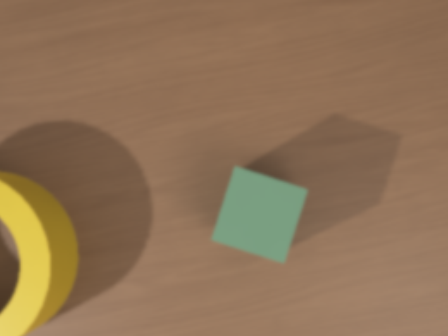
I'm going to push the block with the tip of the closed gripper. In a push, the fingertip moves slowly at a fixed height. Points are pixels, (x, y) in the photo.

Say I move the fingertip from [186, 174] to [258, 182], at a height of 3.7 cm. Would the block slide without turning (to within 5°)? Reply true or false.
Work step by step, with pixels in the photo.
In the photo, it goes mostly right.
The center of mass is at [259, 212].
The push's line passes above the center of mass.
Pushing right, above the center of mass, turns it clockwise.
Answer: false
